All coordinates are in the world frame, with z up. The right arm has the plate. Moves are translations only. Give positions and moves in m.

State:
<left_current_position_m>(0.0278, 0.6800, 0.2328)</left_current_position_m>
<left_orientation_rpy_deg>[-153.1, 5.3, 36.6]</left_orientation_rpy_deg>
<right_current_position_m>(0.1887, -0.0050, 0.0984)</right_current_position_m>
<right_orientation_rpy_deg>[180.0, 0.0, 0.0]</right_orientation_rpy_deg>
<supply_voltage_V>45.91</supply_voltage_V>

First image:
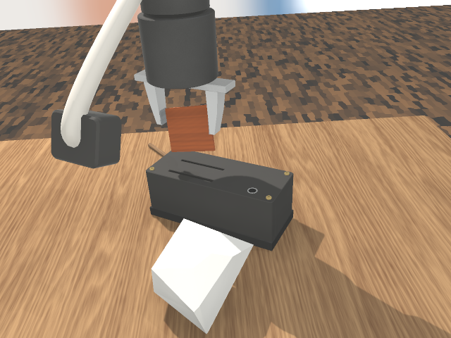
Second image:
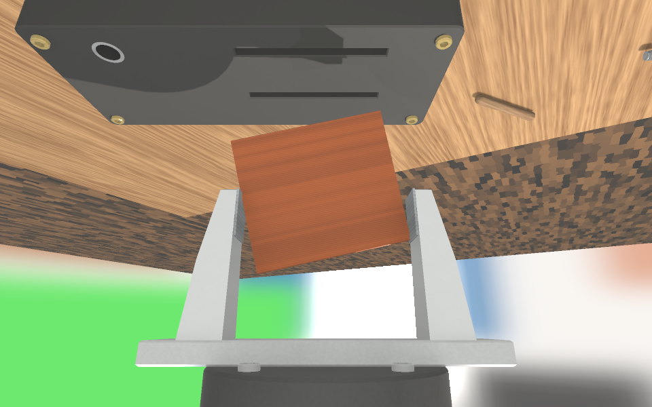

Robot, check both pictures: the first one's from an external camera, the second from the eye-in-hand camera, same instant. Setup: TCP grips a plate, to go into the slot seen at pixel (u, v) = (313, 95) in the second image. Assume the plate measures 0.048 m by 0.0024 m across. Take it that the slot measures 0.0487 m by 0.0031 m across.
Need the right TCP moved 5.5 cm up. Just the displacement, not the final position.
(0.0000, 0.0000, 0.0550)
